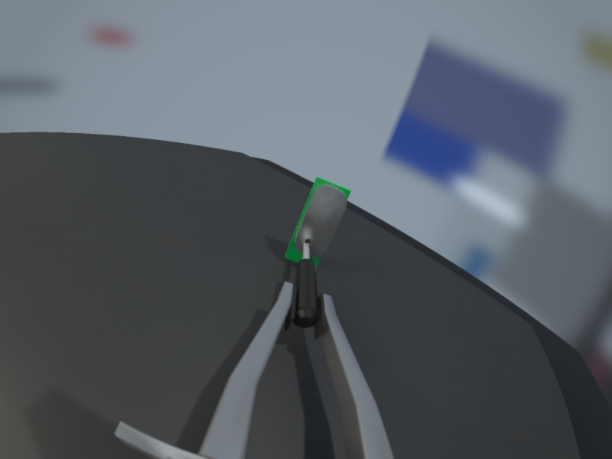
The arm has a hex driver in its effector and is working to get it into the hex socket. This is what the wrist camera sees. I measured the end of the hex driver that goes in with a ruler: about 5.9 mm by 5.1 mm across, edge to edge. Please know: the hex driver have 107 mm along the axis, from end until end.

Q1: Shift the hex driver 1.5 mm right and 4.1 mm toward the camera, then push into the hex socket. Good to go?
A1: Yes. It's already straight, so go ahead.
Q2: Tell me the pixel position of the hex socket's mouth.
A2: (307, 241)
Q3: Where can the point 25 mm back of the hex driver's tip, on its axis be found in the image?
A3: (306, 257)
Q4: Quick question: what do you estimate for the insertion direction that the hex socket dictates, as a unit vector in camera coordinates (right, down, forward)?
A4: [0.01, -0.36, 0.93]
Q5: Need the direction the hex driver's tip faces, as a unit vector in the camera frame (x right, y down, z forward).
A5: [0.01, -0.36, 0.93]
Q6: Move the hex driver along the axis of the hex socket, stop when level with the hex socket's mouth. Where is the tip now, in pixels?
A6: (306, 245)
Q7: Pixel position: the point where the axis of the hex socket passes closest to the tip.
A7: (307, 241)
